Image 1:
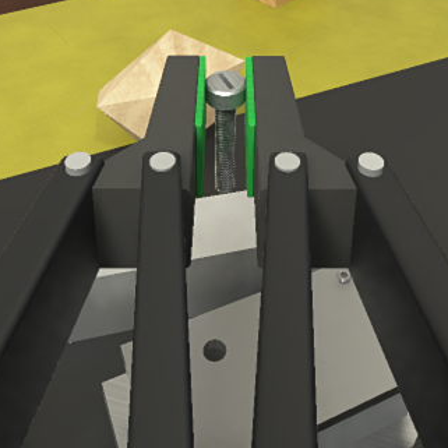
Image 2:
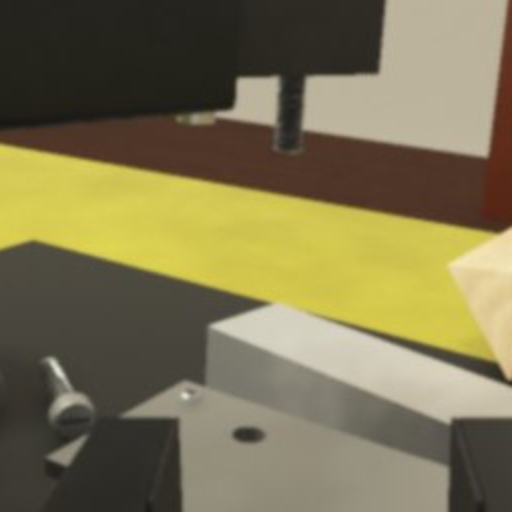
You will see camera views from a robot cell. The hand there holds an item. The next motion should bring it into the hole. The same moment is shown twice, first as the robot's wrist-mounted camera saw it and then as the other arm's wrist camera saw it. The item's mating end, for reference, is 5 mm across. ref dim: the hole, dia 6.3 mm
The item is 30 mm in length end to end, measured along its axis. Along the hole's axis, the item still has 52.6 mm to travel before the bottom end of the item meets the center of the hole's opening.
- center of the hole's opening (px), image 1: [214, 350]
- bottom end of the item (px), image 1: [224, 186]
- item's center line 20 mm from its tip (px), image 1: [225, 117]
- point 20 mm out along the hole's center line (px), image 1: [214, 294]
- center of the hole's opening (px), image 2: [248, 434]
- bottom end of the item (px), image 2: [287, 149]
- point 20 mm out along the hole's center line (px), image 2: [255, 331]
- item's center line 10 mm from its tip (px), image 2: [291, 89]
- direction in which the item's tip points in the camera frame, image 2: [-0.07, 0.96, 0.26]
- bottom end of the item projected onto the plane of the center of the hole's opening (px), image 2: [267, 437]
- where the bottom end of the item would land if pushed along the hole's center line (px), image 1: [223, 341]

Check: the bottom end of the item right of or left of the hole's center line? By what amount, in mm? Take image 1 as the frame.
2.4 mm right

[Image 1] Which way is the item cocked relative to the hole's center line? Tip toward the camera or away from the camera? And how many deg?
0 deg

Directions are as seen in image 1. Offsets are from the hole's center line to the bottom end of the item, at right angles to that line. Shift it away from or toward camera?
Toward

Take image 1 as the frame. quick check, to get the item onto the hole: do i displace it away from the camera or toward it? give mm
toward the camera, 2.4 mm
